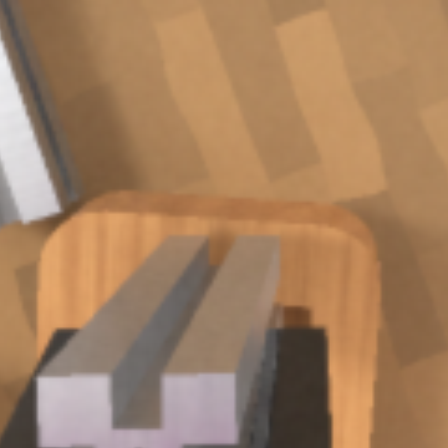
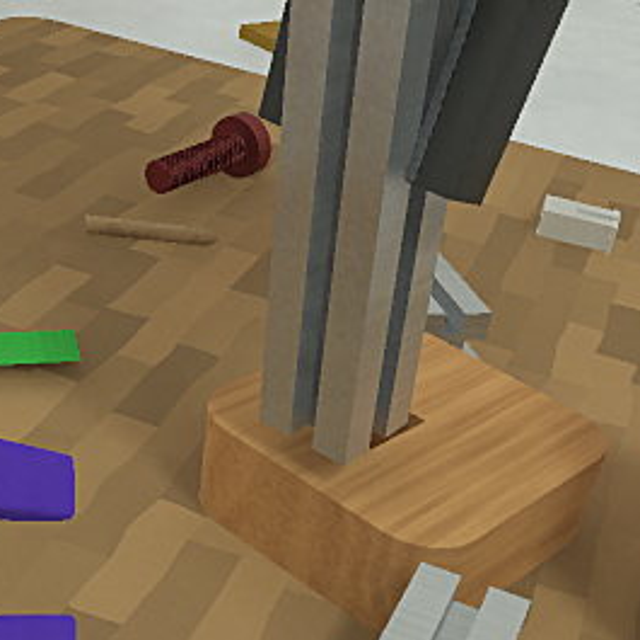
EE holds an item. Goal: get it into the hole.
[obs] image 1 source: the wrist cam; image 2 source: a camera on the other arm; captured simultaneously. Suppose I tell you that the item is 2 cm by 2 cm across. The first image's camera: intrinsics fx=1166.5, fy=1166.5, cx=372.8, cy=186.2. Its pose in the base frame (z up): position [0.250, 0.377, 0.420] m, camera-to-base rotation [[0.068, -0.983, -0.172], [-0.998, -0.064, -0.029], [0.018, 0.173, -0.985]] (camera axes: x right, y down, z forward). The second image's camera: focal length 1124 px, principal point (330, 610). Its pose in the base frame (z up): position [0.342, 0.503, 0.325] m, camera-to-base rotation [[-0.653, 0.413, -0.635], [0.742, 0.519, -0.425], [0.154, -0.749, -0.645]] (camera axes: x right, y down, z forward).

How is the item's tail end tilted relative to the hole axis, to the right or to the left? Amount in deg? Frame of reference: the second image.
Left, 2°
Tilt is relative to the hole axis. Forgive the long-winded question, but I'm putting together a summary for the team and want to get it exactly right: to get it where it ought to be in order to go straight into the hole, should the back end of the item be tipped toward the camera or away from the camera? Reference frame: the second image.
Away
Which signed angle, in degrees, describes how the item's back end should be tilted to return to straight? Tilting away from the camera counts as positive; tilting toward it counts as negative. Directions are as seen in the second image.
+3°
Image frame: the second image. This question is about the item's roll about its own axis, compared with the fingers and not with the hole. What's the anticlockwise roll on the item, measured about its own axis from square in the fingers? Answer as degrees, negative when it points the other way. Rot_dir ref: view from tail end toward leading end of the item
0
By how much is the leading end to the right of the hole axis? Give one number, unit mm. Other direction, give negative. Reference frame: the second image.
-3.8
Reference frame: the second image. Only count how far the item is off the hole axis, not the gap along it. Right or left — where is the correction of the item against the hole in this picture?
Right
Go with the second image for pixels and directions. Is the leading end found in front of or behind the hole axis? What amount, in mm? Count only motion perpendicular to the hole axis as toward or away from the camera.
In front, 14.9 mm
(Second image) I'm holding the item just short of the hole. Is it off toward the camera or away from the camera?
It's off toward the camera.
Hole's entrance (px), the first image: (254, 357)
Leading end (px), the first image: (225, 289)
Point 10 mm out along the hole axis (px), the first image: (249, 374)
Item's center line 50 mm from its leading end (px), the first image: (189, 363)
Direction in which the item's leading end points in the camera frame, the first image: [-0.03, -0.11, 0.99]
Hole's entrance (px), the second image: (355, 414)
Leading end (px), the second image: (333, 421)
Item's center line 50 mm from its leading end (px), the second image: (369, 152)
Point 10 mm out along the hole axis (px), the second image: (363, 369)
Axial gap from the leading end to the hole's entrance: 6.3 mm
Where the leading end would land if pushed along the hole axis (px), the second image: (328, 449)
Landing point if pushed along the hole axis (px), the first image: (228, 280)
